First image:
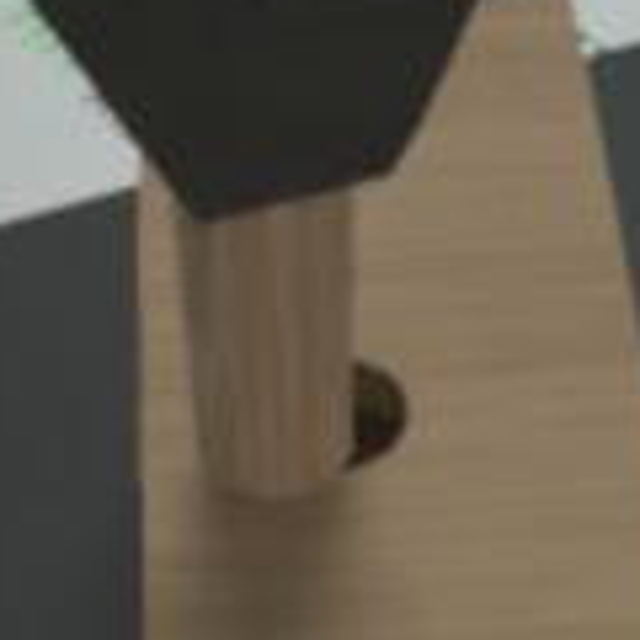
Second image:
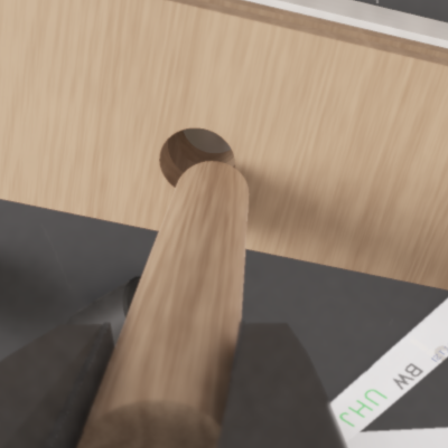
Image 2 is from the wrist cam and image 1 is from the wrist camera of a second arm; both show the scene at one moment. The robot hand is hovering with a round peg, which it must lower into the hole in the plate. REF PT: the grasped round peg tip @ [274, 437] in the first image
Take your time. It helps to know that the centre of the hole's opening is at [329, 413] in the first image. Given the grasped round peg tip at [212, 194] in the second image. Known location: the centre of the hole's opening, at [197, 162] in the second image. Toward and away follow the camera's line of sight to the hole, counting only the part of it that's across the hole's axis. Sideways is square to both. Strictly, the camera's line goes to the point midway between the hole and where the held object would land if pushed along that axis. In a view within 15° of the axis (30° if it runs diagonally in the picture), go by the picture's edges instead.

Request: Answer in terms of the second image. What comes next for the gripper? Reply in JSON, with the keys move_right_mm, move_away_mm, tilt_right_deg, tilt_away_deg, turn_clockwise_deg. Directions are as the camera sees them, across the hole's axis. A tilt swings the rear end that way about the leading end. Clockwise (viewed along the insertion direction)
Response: {"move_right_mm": -6.2, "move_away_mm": -5.6, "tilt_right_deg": -3, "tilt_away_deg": 5, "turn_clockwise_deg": 0}
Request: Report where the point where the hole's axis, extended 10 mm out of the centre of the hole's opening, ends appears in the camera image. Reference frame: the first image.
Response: [321, 348]
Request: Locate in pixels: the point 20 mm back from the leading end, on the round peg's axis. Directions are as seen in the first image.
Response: [268, 308]
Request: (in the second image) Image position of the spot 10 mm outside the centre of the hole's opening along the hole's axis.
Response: [187, 184]
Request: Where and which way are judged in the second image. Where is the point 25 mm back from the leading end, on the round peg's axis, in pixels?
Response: [197, 261]
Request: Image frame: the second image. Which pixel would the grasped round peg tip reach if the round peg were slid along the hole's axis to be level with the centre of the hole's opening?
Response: [214, 189]
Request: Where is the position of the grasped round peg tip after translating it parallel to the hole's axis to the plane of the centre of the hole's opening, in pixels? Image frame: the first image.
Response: [276, 452]
